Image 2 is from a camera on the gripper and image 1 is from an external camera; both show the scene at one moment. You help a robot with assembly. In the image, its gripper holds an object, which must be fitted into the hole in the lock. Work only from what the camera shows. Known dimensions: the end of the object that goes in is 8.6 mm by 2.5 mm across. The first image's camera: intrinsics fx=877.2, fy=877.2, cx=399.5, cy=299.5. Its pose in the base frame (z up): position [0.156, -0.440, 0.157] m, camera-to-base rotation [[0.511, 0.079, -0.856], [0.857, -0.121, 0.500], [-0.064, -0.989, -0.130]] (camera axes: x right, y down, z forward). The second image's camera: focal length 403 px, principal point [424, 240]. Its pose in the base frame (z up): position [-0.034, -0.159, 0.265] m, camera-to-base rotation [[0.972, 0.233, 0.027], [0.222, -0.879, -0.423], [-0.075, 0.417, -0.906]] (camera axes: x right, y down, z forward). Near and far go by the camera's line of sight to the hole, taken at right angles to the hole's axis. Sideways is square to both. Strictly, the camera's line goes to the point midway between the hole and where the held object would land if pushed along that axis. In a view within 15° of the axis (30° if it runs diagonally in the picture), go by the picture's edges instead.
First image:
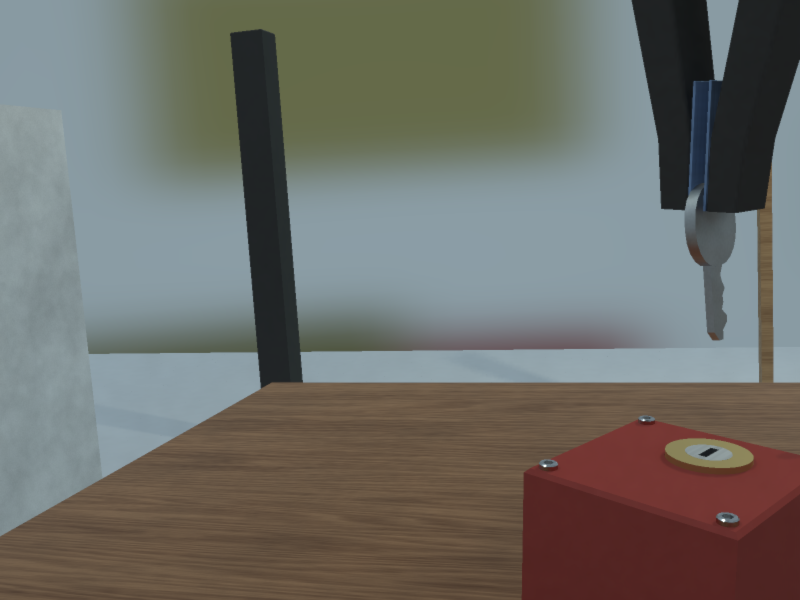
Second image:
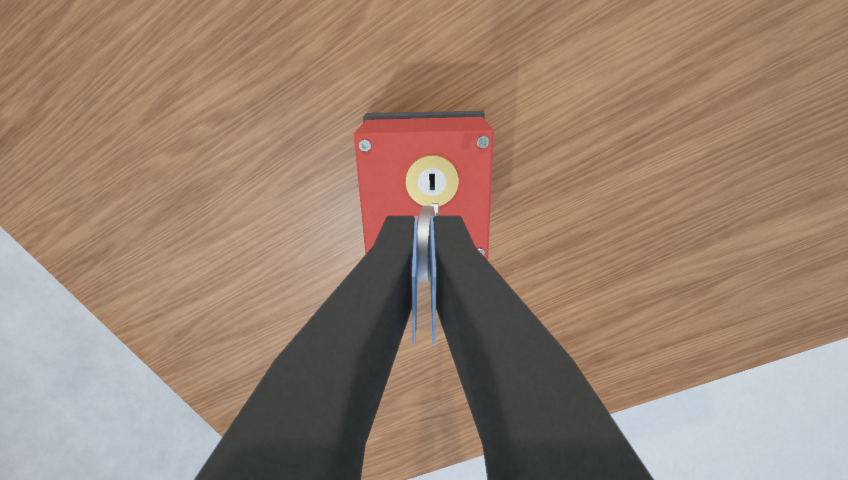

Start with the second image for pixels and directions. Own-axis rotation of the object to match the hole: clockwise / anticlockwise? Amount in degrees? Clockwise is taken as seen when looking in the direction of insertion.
Anticlockwise, 2°
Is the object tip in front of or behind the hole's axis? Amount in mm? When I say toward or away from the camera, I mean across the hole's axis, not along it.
Behind, 0.4 mm
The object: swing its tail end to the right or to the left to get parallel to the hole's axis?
Right
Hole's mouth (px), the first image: [708, 452]
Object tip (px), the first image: [718, 339]
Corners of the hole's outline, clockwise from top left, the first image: [697, 455], [710, 447], [719, 450], [706, 457]
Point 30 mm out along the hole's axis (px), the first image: [713, 362]
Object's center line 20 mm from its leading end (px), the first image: [714, 276]
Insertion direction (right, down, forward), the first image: [0.01, 0.98, 0.18]
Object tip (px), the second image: [436, 208]
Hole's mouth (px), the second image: [432, 182]
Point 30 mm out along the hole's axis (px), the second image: [433, 201]
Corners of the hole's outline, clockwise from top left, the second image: [429, 173], [434, 173], [435, 190], [429, 190]
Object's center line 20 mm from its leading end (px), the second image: [431, 226]
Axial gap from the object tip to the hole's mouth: 37.5 mm
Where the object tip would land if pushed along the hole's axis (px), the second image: [434, 182]
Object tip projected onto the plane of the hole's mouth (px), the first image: [711, 453]
